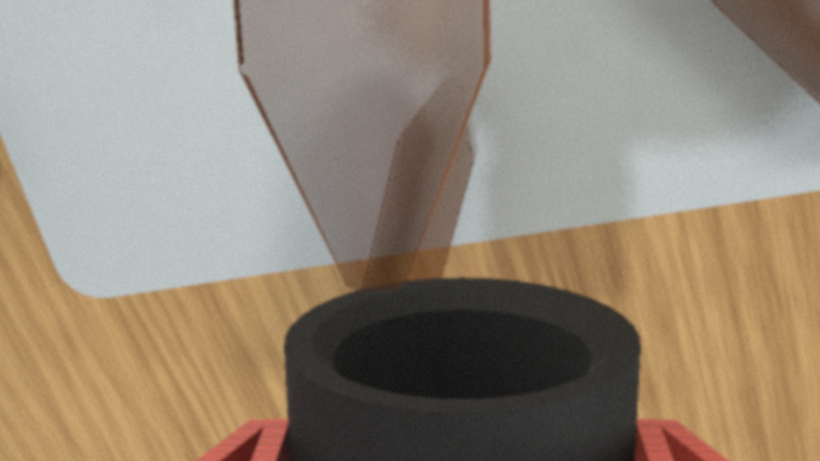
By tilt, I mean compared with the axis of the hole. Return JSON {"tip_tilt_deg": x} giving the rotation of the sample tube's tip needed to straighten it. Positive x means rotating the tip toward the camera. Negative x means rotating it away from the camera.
{"tip_tilt_deg": -4}

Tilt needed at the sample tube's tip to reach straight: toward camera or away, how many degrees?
Away, 4°

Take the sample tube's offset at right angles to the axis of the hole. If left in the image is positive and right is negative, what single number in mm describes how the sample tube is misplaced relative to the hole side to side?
+7 mm

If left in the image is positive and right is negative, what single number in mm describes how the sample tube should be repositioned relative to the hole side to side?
-7 mm

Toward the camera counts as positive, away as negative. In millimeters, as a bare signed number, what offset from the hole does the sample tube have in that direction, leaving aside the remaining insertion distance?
3

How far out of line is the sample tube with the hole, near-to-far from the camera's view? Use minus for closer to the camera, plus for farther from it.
-3 mm

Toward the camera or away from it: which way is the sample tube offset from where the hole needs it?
Toward
